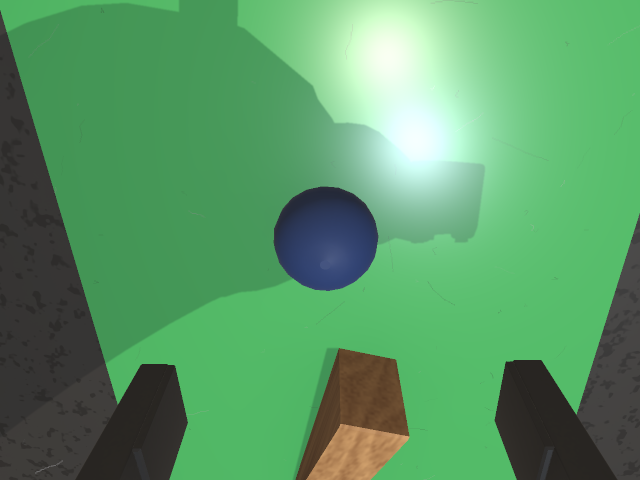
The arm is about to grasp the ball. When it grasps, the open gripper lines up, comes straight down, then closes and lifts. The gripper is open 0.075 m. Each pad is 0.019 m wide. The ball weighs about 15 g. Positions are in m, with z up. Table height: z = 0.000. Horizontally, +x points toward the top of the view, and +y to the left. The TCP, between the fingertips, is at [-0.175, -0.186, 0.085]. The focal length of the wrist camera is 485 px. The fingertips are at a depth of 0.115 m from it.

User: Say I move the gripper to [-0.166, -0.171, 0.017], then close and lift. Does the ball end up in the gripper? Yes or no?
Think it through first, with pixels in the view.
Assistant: Open fingertips: [189, 233] and [400, 228]
Their height above the table: 0.017 m
Way in: clear.
The fingers overlap it by 0.020 m from their tips.
Width at the pads: 0.036 m
Once gripped, the pads press on it head-on.
Weight: about 15 g
Center of mass: [325, 238], 0.002 m horizontally from the middle of where it's gripped
The pads can hold that.
Answer: Yes

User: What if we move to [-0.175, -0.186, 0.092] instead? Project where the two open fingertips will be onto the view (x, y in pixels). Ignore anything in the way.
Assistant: [174, 415] and [508, 413]
